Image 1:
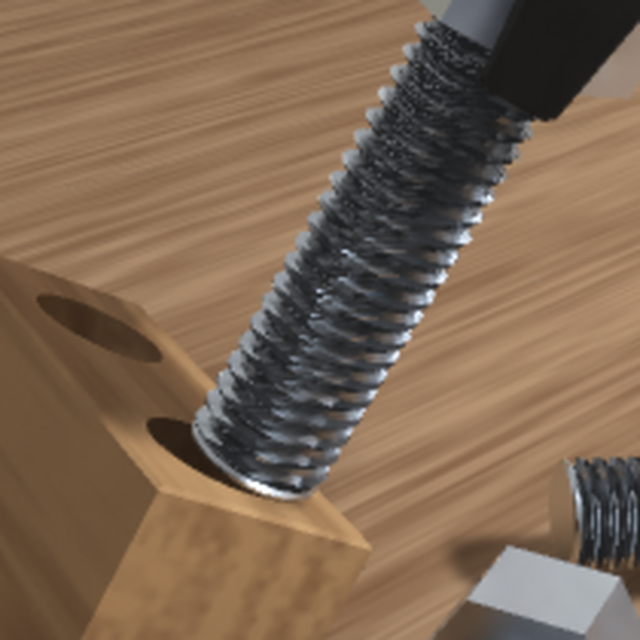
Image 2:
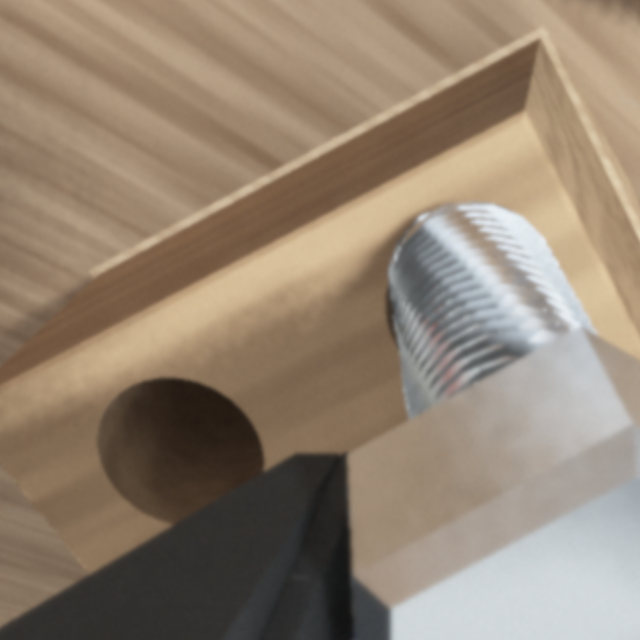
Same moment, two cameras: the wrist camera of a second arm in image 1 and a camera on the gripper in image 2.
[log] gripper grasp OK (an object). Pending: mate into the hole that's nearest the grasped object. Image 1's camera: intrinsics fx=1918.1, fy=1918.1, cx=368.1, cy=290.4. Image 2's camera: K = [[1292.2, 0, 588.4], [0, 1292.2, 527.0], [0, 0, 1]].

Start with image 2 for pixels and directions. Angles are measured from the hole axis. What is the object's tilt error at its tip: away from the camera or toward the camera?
The tip is off by 3° away from the camera.

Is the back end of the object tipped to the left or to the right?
right

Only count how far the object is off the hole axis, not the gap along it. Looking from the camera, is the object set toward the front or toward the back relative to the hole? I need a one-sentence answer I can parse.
It is set toward the front.

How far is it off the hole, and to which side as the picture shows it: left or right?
1.0 mm to the left

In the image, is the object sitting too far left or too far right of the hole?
Left
